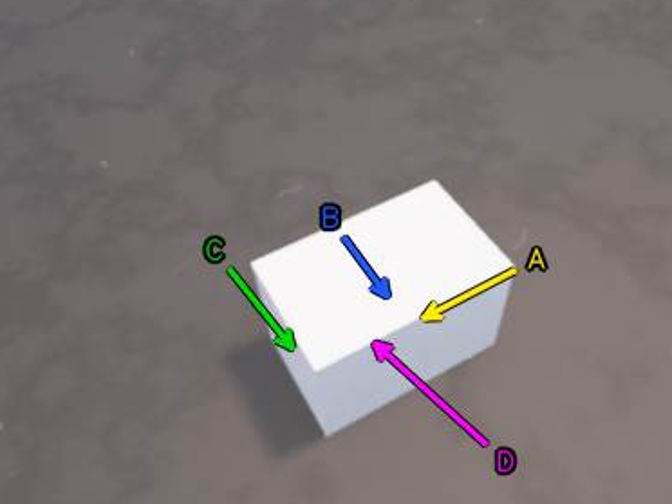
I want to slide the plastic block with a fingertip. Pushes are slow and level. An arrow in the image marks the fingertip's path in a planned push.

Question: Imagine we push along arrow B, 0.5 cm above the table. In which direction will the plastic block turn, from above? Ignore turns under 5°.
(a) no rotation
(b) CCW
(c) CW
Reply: c
